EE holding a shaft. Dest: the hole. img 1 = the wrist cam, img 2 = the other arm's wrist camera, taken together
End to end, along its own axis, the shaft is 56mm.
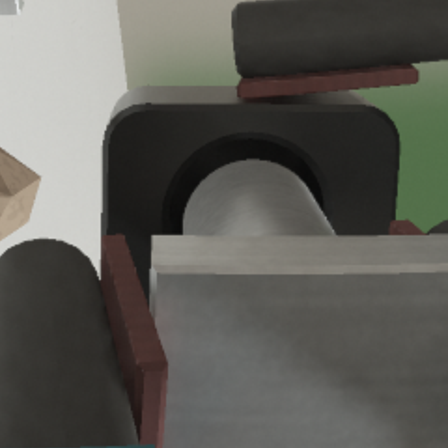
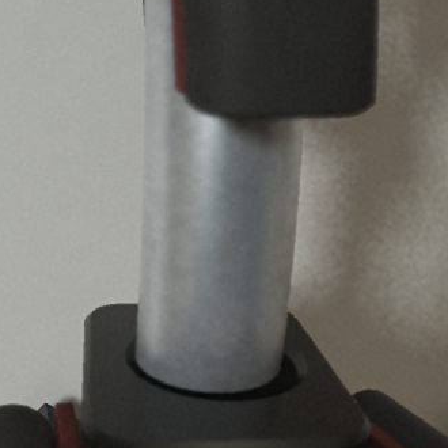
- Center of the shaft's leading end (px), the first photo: (250, 226)
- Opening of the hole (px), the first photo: (248, 217)
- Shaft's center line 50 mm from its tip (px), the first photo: (298, 387)
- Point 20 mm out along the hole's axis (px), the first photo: (262, 264)
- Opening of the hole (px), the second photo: (216, 357)
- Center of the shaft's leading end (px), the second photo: (208, 357)
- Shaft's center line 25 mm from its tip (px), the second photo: (222, 160)
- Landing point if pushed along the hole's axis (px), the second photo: (208, 358)
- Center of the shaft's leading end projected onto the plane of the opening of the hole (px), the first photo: (250, 226)

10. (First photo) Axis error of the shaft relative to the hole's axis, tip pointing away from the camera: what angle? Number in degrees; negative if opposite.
0

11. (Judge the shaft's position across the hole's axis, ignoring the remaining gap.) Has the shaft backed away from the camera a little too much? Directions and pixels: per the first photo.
Yes

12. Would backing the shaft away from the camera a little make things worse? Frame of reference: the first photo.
Yes

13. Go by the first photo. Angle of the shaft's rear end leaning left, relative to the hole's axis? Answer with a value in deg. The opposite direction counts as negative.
0

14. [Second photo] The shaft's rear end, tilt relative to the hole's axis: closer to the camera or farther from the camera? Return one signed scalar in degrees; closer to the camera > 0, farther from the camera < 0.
0
